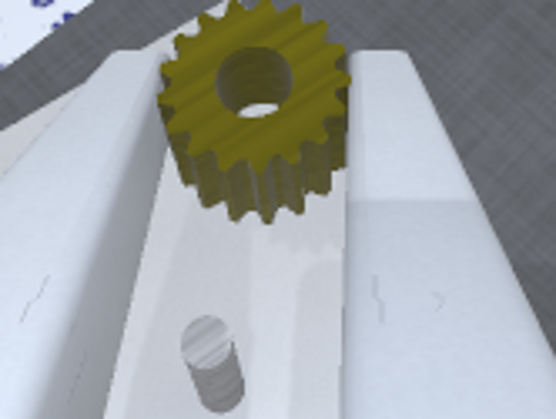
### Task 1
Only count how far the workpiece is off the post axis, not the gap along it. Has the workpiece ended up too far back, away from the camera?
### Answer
Yes
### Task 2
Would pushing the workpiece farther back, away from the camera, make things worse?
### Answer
Yes
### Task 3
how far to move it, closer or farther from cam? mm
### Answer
closer, 9.3 mm
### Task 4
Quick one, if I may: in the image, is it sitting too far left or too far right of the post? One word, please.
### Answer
right
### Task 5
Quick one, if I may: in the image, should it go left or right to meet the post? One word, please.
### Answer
left
